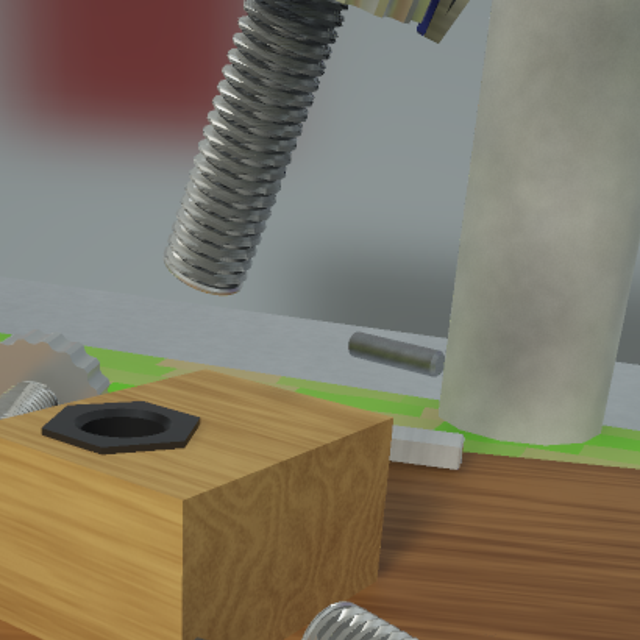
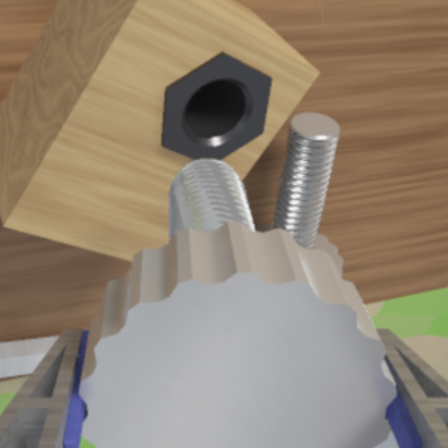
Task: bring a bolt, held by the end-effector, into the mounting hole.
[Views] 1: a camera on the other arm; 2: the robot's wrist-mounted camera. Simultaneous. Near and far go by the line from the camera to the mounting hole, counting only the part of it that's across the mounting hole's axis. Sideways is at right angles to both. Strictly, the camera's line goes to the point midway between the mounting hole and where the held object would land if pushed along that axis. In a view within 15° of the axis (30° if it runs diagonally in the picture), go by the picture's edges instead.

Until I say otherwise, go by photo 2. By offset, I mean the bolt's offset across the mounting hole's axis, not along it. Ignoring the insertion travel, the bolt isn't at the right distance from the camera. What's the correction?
Move it farther from the camera.
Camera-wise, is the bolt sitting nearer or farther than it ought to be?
nearer
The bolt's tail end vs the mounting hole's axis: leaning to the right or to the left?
left
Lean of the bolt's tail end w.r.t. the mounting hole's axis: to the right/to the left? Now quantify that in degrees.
left, 8°
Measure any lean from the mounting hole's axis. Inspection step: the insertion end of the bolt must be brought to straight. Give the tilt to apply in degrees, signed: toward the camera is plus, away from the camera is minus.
23°
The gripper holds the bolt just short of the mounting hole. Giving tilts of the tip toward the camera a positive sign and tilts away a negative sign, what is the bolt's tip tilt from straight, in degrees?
-23°
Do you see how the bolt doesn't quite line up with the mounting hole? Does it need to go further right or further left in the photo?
It needs to go further right.
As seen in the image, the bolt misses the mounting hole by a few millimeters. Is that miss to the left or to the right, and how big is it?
To the left, 15.7 mm
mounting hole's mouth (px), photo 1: (123, 422)
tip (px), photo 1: (202, 273)
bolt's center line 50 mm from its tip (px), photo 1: (278, 57)
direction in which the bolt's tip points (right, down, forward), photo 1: [-0.39, 0.70, 0.60]
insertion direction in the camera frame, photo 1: [-0.08, 0.90, 0.42]
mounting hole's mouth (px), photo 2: (217, 113)
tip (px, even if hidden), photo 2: (206, 192)
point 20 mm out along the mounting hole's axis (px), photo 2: (244, 147)
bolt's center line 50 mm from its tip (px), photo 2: (220, 292)
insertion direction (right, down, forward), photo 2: [-0.33, -0.56, 0.76]
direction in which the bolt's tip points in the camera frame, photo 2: [0.00, -0.38, 0.93]
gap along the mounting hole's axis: 37.9 mm
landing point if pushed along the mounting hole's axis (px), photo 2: (159, 120)
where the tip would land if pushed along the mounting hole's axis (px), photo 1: (200, 429)
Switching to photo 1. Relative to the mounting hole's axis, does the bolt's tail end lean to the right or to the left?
right
